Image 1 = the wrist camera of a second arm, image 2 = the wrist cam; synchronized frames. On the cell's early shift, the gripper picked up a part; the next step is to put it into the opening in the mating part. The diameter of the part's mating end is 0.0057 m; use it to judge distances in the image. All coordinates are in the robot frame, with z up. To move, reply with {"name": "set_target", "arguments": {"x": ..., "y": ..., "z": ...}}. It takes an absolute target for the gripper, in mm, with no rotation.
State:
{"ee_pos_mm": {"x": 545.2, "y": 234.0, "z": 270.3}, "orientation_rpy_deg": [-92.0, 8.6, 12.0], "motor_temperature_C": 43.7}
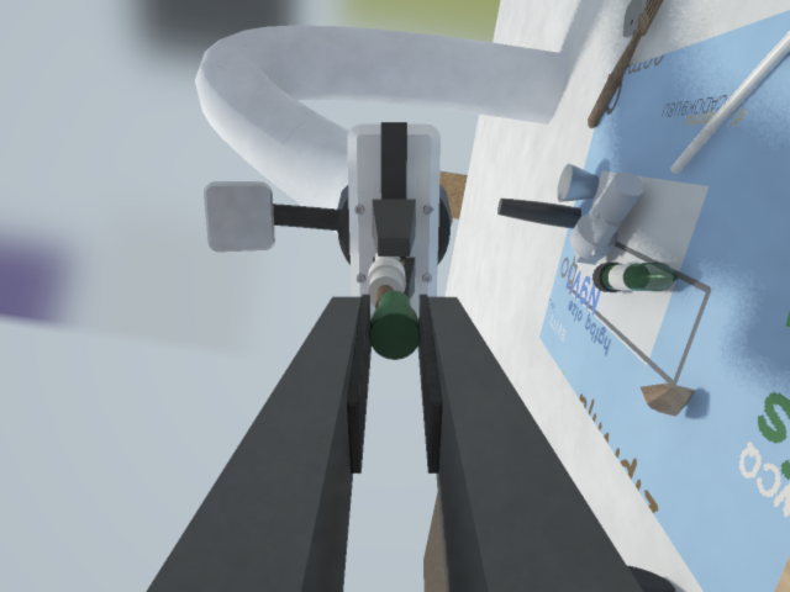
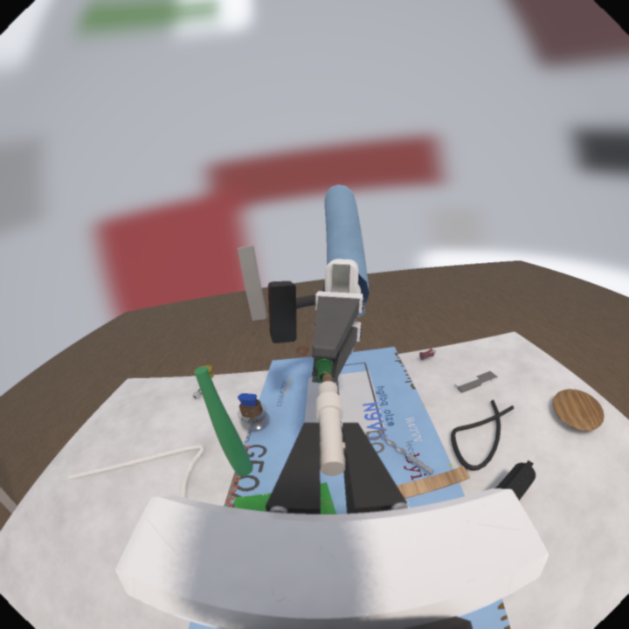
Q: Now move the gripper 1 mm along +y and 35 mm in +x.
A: {"name": "set_target", "arguments": {"x": 580.2, "y": 235.0, "z": 270.3}}

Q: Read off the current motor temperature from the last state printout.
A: 43.7 C
